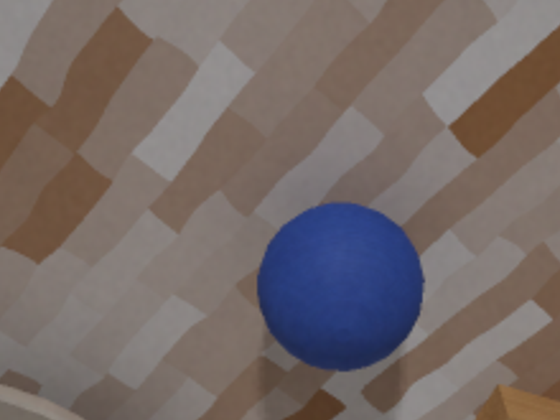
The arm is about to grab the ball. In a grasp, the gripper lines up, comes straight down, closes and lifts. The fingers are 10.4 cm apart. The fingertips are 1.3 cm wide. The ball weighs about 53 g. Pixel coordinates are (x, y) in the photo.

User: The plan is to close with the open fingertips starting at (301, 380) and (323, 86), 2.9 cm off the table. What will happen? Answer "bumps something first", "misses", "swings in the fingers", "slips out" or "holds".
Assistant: holds
